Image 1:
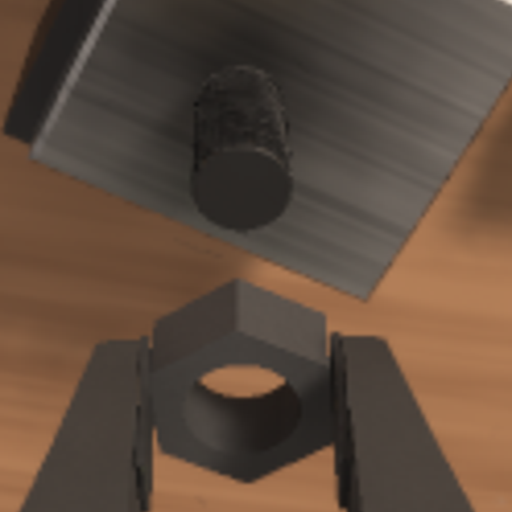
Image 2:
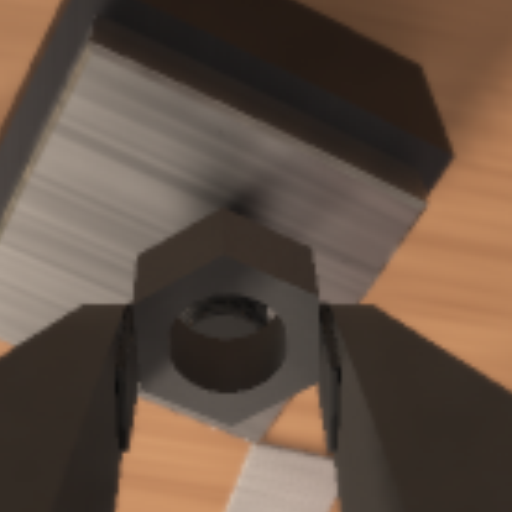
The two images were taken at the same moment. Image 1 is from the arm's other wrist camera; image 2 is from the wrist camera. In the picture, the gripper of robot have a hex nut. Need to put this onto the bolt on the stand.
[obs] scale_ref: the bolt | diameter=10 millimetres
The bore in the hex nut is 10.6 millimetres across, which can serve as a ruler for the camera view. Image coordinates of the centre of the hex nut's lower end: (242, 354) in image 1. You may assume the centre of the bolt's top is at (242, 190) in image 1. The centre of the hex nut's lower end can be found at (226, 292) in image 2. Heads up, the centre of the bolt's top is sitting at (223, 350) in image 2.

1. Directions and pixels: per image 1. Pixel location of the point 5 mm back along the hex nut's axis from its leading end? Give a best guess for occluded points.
(242, 387)
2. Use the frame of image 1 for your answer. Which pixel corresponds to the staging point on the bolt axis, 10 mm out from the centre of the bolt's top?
(243, 245)
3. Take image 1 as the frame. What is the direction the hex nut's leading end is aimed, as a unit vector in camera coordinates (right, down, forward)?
[-0.02, -0.44, 0.90]
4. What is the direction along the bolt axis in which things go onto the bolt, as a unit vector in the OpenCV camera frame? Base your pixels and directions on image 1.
[-0.04, -0.44, 0.90]
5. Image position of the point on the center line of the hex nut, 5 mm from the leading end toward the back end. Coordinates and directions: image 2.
(227, 322)
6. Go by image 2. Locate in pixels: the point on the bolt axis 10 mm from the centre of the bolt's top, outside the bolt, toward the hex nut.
(223, 409)
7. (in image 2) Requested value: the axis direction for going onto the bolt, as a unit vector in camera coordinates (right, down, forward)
[0.00, -0.56, 0.83]
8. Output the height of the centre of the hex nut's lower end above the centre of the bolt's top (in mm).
9 mm
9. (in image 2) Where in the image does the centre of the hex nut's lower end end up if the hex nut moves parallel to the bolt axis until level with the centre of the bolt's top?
(226, 243)
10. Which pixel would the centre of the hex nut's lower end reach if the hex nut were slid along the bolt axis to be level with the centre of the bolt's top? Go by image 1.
(241, 302)
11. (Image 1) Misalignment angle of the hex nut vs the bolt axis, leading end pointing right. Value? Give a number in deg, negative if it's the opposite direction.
+1
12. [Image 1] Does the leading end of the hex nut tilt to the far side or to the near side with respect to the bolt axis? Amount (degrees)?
Near side, 1°
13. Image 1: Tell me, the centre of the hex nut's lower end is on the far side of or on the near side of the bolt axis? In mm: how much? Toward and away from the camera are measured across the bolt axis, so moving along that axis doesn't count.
Far side, 13 mm
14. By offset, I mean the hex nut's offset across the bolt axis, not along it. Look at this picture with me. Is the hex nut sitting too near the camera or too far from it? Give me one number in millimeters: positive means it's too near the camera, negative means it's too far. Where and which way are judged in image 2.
+13 mm
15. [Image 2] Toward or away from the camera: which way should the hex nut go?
Away from the camera
